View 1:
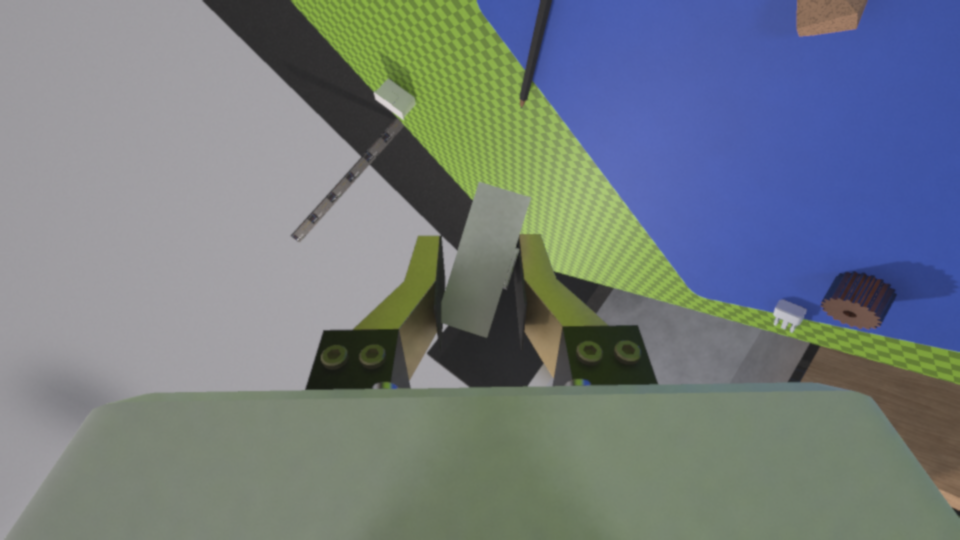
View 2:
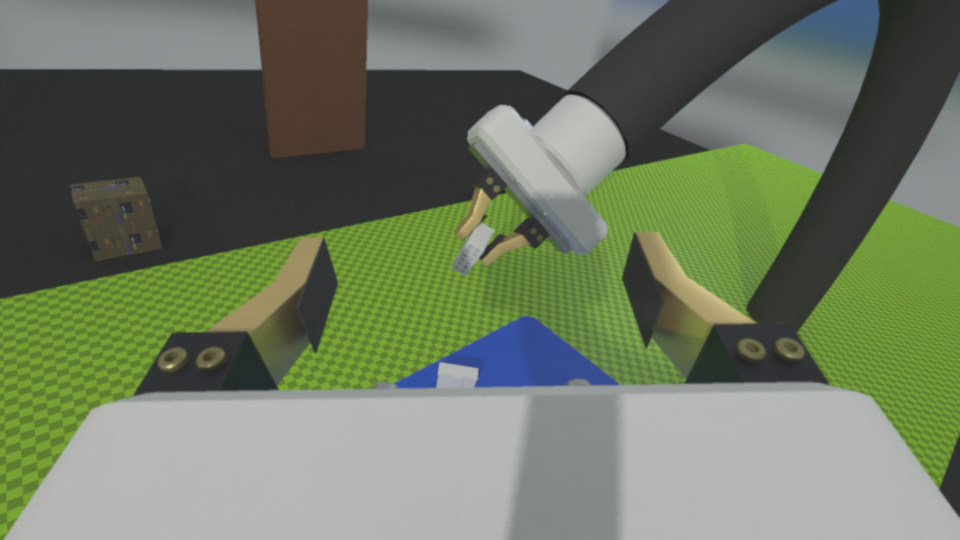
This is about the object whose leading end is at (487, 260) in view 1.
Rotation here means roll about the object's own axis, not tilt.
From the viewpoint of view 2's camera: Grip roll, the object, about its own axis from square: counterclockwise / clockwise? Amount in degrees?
18° counterclockwise
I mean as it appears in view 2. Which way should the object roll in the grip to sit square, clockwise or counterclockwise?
clockwise
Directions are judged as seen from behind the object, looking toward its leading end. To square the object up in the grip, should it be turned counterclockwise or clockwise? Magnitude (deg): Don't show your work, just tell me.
18° counterclockwise
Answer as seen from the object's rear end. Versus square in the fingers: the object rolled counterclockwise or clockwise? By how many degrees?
18° clockwise
